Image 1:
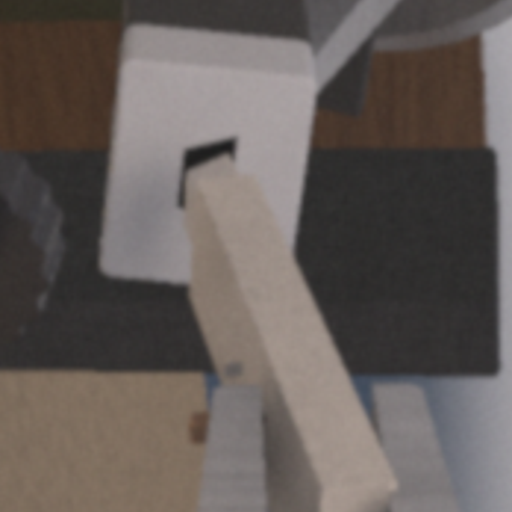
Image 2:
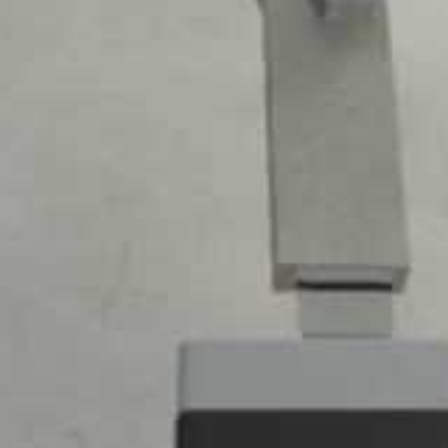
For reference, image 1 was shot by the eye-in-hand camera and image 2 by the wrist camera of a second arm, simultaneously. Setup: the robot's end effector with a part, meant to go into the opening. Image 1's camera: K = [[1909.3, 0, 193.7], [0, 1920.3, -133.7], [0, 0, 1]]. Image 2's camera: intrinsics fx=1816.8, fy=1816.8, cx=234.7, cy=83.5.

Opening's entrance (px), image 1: (206, 180)
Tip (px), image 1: (205, 195)
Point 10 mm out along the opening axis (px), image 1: (206, 236)
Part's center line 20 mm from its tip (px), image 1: (259, 326)
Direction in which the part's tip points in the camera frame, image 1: [-0.22, -0.40, 0.89]
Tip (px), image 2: (344, 343)
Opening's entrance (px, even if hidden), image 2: (315, 406)
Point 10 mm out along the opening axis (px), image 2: (311, 321)
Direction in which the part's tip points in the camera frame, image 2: [0.02, 0.81, -0.58]
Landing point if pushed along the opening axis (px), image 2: (348, 409)
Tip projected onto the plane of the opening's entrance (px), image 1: (205, 153)
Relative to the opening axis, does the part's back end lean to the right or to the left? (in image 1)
Right
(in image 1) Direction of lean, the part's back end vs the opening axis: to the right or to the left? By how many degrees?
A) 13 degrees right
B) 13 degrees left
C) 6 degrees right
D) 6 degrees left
A
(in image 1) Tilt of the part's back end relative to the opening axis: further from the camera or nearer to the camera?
Further
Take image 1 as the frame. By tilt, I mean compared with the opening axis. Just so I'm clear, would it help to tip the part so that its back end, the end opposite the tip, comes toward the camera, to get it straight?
Yes
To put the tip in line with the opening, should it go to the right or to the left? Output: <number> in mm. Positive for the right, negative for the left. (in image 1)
0
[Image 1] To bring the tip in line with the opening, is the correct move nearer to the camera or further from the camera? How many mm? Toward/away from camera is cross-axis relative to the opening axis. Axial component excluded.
3 mm further
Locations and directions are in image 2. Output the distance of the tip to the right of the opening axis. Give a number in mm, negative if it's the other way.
3
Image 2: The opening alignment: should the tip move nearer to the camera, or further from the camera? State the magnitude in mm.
1 mm nearer
